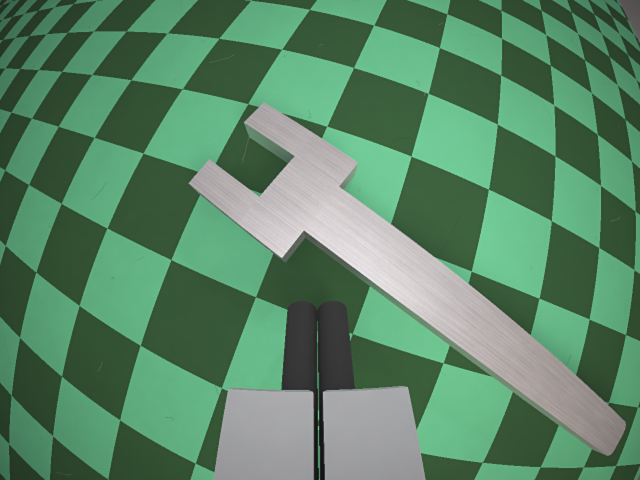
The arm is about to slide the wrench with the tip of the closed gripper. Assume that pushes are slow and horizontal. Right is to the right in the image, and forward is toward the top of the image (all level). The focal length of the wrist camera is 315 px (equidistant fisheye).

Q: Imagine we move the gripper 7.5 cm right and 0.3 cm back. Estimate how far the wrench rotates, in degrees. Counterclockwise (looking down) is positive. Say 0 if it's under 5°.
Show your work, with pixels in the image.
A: The push goes from (317, 313) to (514, 312).
In the image, it goes mostly right.
The center of mass is at (457, 314).
The push's line passes through the center of mass.
Pushing right, through the center of mass, slides it with almost no turn.
Answer: 0
